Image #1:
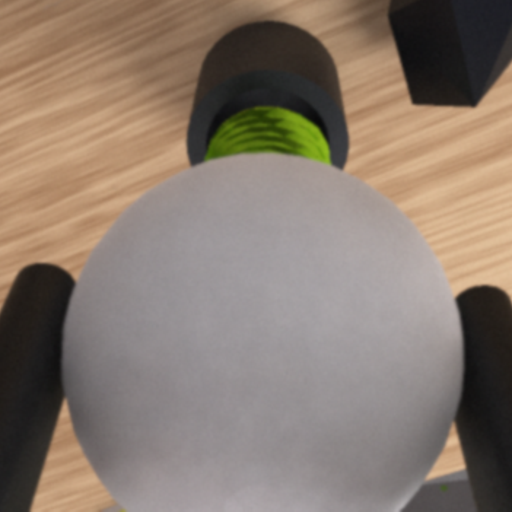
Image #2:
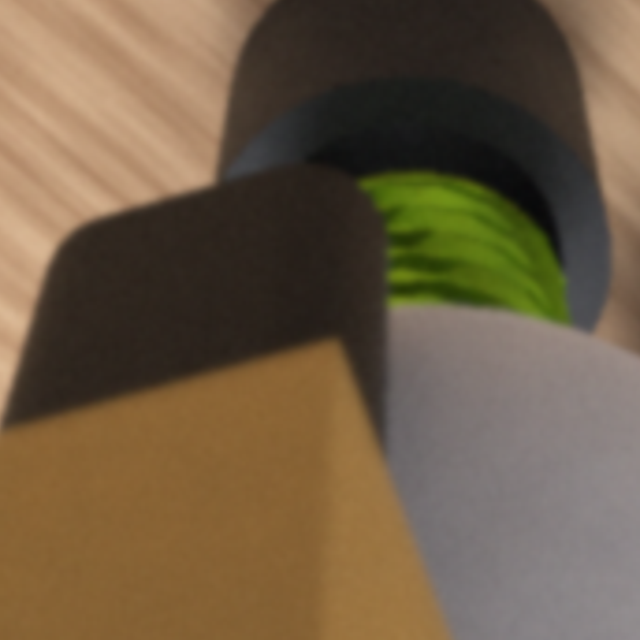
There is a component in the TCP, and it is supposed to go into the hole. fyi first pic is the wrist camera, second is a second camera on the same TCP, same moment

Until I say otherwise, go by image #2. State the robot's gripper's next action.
It's lined up and straight, so guide it straight in.
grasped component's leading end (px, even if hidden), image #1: (267, 159)
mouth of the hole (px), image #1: (267, 145)
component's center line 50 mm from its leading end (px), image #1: (264, 309)
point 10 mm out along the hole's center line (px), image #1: (267, 168)
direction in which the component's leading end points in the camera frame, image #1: [0.01, -0.47, 0.88]
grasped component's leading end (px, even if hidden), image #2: (411, 304)
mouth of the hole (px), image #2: (408, 265)
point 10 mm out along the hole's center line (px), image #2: (408, 323)
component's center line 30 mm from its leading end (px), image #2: (416, 508)
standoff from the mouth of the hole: 7 mm
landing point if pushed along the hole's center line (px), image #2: (411, 265)
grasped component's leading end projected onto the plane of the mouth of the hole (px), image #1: (267, 144)
